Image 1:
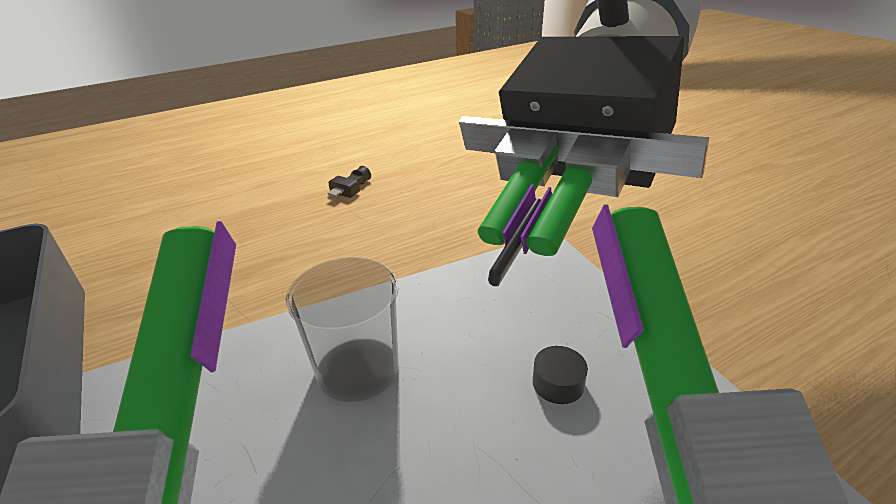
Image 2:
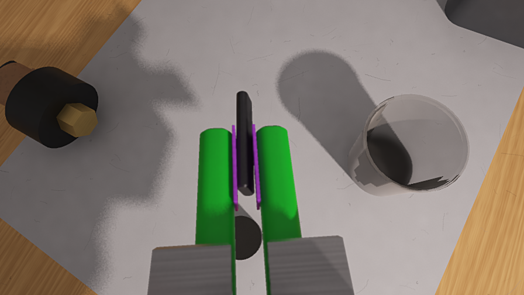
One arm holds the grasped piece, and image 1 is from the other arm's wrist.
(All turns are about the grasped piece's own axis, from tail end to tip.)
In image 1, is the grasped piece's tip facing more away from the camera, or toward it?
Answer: toward
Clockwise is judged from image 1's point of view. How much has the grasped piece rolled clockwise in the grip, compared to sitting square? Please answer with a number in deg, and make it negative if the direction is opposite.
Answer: 17
